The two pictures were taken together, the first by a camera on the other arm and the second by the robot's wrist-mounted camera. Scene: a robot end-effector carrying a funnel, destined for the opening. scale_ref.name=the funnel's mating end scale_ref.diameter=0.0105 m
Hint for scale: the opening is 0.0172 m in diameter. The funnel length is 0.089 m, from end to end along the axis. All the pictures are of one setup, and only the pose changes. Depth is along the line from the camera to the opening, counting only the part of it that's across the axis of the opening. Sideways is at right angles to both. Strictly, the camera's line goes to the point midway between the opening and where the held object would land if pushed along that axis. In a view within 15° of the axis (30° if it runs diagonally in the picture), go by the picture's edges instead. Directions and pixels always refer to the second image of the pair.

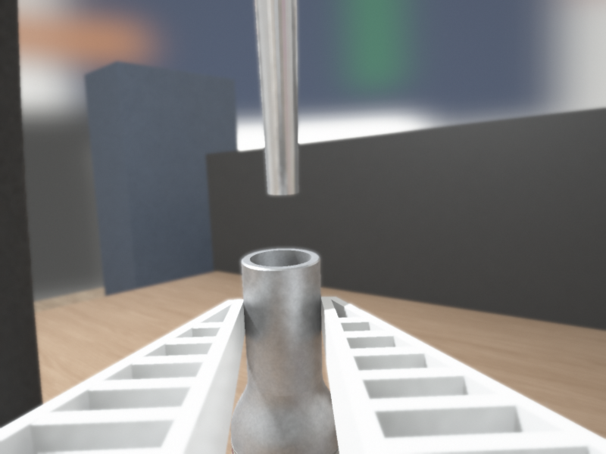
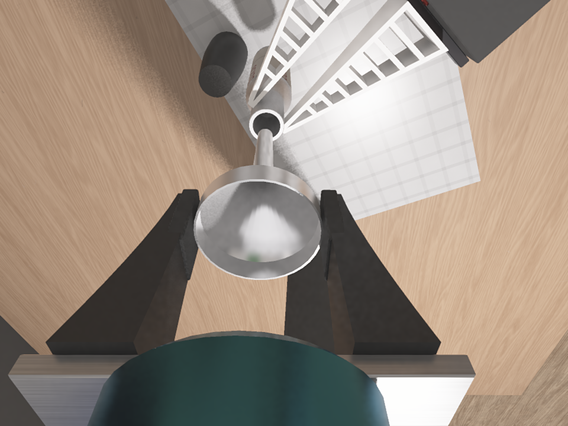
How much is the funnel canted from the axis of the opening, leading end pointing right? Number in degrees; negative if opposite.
0
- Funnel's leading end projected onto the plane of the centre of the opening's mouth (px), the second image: (266, 123)

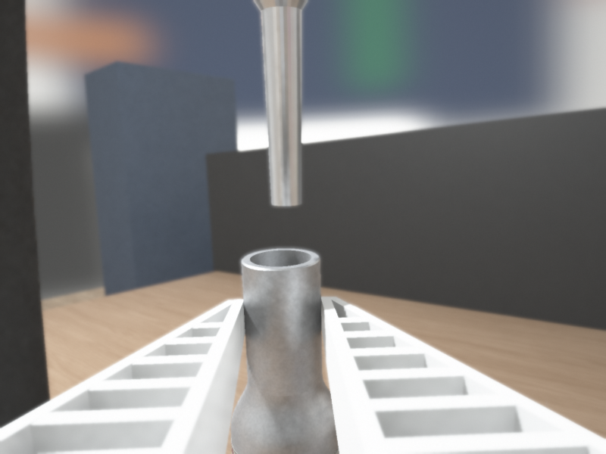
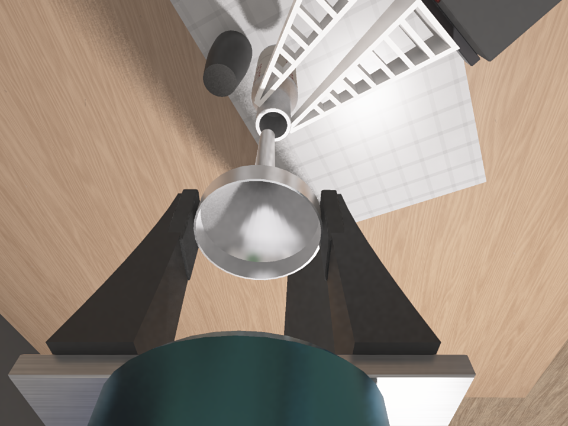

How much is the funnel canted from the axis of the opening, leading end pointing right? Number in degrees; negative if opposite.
0
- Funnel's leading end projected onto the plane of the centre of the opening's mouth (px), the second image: (268, 125)

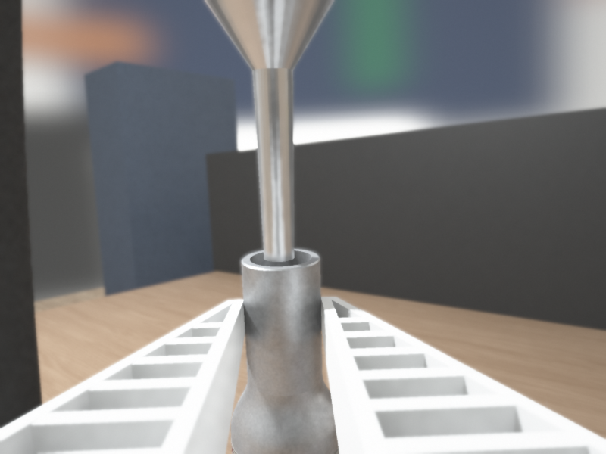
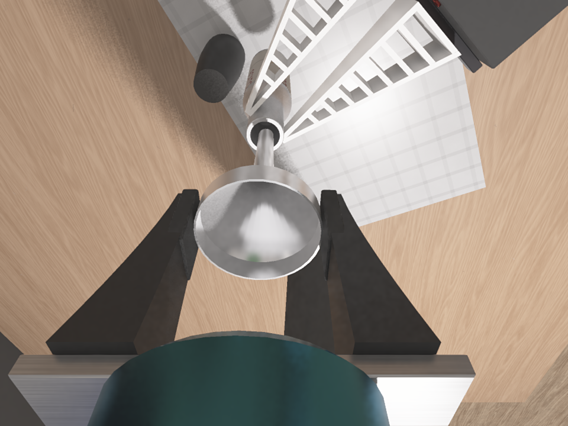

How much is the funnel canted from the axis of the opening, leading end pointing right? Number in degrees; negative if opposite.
0
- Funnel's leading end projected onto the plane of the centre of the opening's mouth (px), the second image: (266, 135)

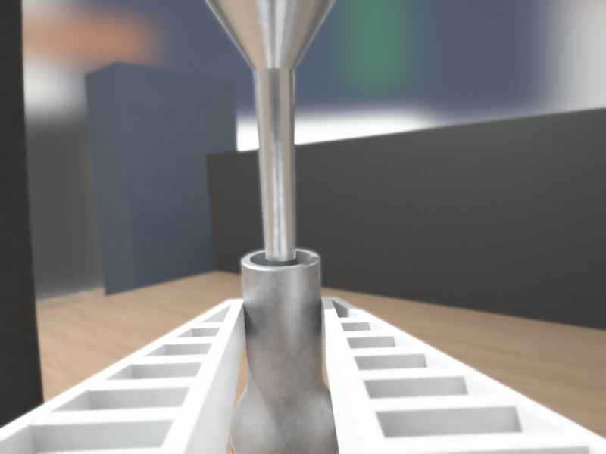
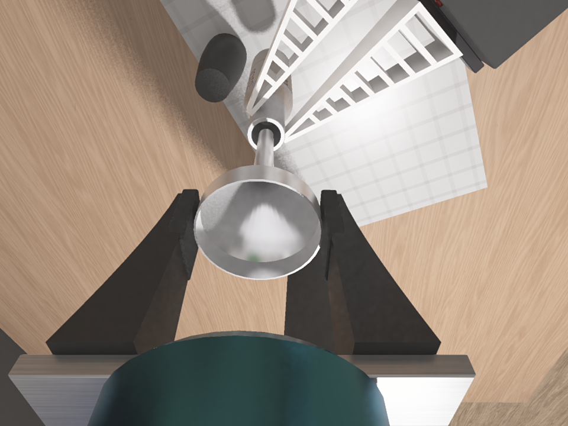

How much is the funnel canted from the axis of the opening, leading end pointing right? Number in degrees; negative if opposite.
0
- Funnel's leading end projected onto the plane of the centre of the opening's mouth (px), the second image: (266, 135)

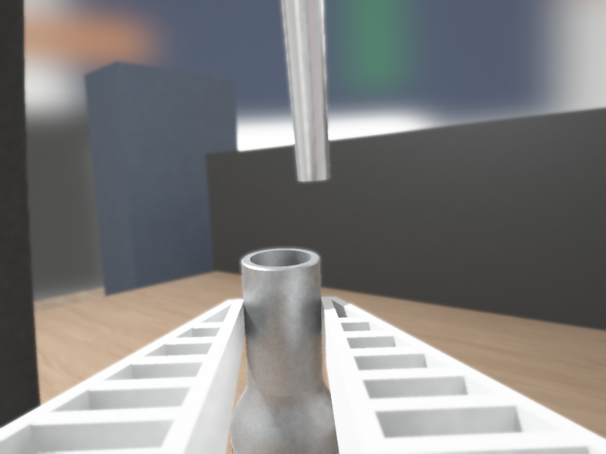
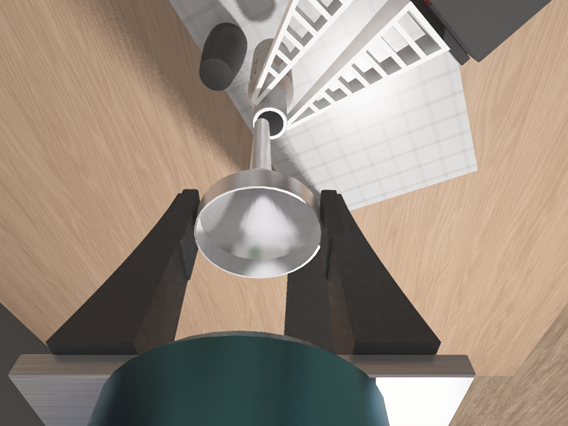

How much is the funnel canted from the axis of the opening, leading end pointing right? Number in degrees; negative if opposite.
-1
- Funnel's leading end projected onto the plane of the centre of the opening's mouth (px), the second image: (262, 109)

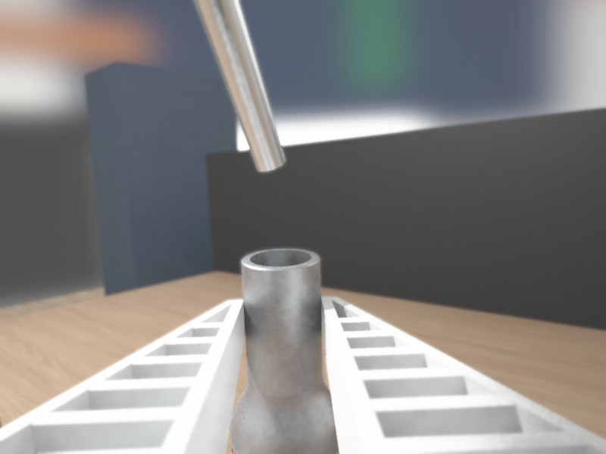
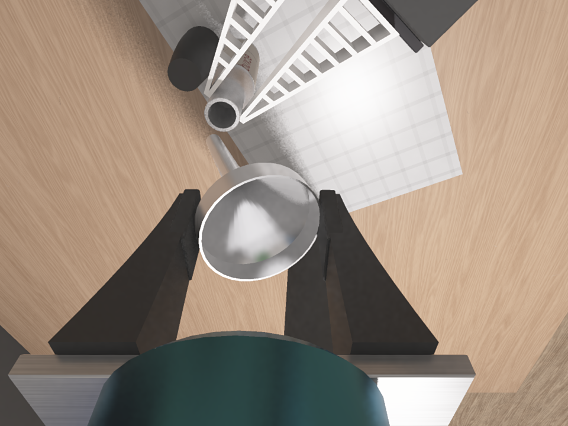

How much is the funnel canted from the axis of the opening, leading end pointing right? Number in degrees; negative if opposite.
-19
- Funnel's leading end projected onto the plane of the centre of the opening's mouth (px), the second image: (219, 123)
